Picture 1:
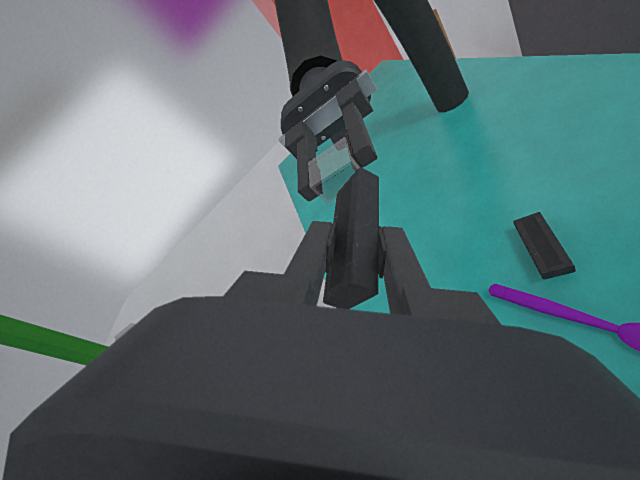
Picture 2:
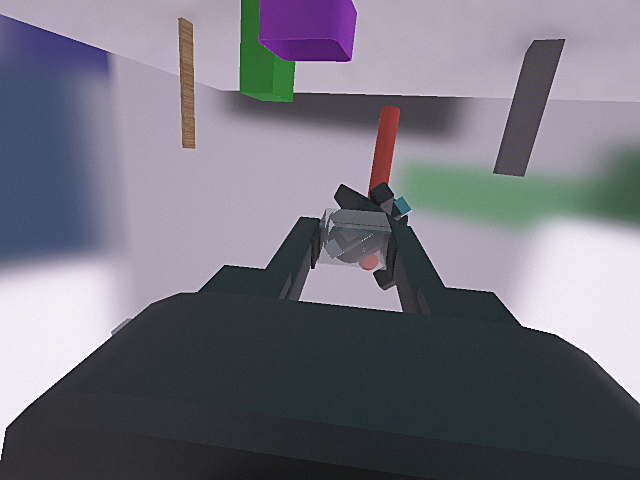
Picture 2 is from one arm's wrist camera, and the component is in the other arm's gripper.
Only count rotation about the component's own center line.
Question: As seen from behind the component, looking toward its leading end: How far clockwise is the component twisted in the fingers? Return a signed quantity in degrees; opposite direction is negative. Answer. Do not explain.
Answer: 30
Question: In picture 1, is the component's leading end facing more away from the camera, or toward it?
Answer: away
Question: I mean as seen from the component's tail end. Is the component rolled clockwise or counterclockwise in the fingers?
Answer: clockwise
